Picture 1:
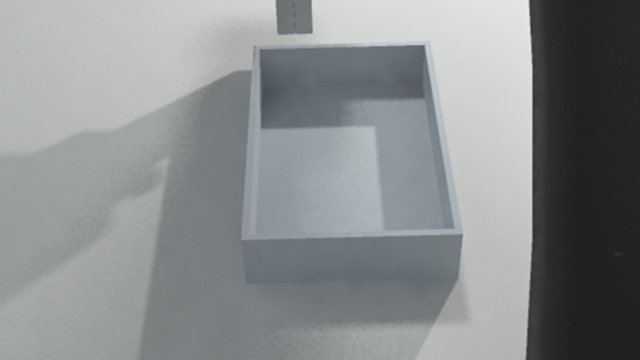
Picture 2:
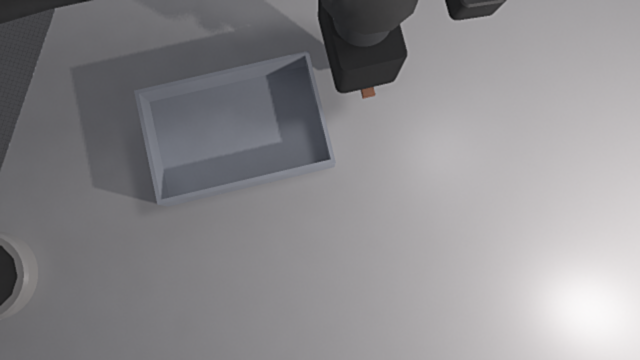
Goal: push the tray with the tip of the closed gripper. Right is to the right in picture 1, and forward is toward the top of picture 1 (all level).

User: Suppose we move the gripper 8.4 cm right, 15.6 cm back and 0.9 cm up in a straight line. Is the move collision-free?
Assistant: No
